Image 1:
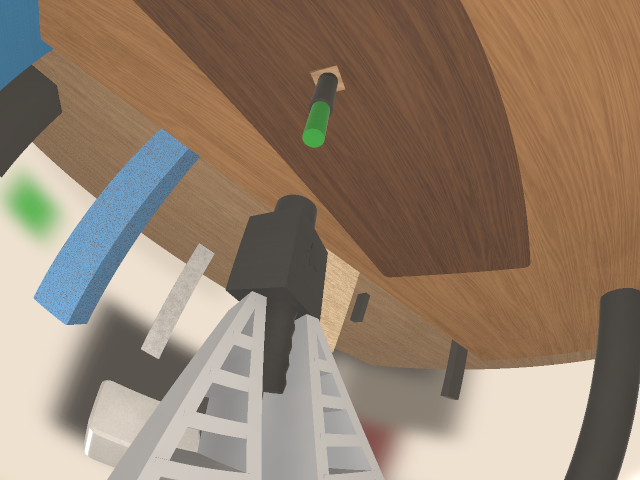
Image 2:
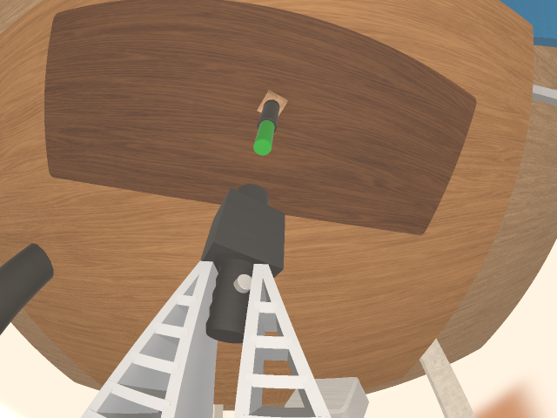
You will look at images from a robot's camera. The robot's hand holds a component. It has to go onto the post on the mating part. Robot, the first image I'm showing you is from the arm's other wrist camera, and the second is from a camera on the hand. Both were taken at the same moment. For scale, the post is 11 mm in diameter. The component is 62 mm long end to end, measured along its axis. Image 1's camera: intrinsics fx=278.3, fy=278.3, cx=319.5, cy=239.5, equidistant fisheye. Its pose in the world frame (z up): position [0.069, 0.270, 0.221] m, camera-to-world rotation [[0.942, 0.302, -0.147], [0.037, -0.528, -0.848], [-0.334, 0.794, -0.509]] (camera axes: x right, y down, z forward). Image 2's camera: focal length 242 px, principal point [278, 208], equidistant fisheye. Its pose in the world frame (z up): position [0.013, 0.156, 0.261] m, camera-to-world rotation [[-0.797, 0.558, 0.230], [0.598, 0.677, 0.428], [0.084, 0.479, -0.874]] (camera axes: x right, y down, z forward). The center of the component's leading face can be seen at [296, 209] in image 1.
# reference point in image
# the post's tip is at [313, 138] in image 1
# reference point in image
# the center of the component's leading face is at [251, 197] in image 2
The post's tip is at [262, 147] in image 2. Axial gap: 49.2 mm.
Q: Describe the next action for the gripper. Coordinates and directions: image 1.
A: It's lined up and straight, so slide it straight on.
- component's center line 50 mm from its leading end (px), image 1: [267, 346]
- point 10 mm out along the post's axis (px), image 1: [310, 149]
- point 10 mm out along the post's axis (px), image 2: [260, 155]
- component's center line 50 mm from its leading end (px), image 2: [232, 300]
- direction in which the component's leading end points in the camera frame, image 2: [0.04, -0.66, 0.75]
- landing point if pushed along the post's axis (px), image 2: [262, 147]
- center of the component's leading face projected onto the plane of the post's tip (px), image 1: [313, 138]
